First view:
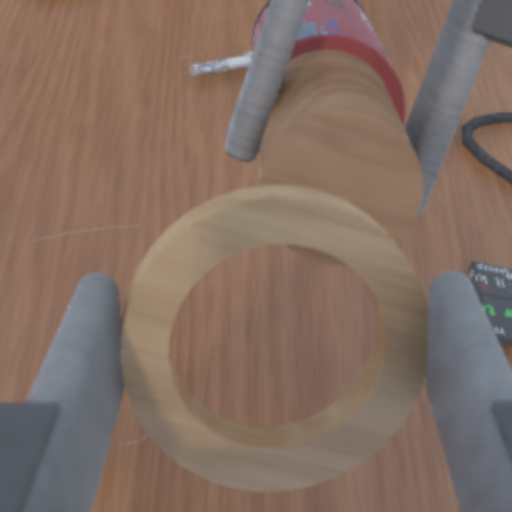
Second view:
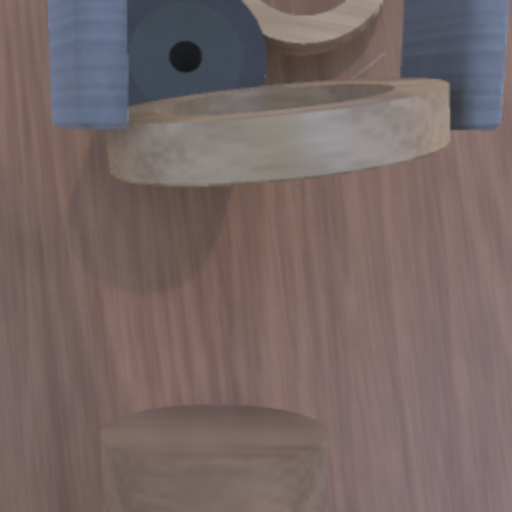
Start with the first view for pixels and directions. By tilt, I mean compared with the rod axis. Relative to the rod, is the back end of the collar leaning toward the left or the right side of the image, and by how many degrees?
Toward the right side, 8 degrees
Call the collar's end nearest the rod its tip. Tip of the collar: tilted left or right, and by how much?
Left by 8°
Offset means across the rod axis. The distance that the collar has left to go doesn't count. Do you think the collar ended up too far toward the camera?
No
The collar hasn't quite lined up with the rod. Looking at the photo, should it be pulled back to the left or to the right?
It should be pulled back to the right.
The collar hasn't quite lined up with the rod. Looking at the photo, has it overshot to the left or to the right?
It has overshot to the left.
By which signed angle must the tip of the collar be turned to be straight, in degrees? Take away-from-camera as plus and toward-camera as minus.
-4°
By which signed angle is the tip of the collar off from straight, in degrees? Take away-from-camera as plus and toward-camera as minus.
+4°
